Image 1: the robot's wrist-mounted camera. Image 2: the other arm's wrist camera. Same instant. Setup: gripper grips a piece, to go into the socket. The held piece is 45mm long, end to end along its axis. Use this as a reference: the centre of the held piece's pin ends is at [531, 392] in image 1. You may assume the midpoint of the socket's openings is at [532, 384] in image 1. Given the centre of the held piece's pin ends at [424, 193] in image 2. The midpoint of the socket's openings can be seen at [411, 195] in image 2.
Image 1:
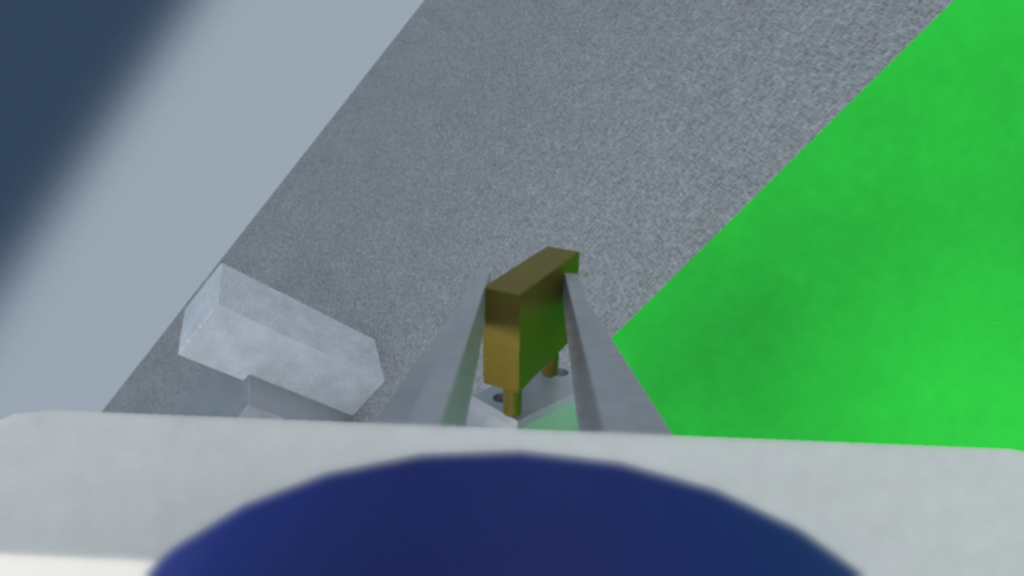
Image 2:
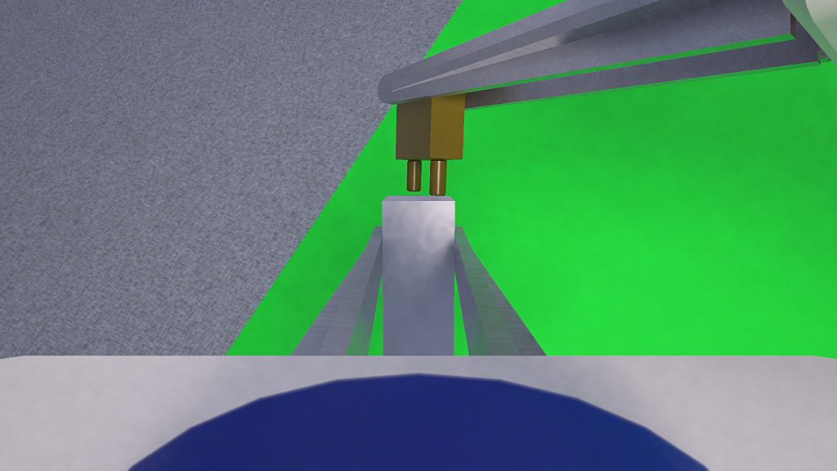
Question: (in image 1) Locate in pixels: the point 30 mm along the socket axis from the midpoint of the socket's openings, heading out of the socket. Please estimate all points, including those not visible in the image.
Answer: [534, 304]

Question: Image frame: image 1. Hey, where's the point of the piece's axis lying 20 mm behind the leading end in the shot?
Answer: [533, 339]

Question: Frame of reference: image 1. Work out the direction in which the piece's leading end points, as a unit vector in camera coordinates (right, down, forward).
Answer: [-0.01, 0.93, 0.37]

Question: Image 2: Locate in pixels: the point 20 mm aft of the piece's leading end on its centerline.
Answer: [426, 141]

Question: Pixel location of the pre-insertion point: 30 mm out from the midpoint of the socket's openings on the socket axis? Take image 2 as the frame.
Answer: [411, 119]

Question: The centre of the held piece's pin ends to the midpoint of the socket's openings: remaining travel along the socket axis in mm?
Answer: 1 mm

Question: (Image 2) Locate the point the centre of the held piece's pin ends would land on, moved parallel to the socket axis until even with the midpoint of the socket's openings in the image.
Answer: [424, 195]

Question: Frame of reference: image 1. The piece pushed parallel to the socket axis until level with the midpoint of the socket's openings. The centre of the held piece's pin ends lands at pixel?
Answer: [531, 395]

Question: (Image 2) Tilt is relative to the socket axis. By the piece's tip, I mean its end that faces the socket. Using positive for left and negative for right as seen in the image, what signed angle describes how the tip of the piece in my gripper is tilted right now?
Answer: 2°

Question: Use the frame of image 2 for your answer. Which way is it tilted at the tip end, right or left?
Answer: left

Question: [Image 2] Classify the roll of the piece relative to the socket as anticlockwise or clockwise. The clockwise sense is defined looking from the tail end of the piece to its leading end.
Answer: Anticlockwise

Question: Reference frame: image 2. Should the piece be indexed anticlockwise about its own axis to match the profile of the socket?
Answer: No

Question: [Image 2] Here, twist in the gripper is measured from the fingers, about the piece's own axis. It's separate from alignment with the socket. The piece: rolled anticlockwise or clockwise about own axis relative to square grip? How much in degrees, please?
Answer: 26 degrees clockwise

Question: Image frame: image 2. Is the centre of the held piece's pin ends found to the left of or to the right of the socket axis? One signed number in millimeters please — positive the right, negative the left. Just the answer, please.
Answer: 5

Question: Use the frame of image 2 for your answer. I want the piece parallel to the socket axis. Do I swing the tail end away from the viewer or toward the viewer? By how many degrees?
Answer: 2 degrees away

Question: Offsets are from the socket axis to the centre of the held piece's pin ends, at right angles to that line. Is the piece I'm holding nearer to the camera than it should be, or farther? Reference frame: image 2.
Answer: It's nearer than it should be.
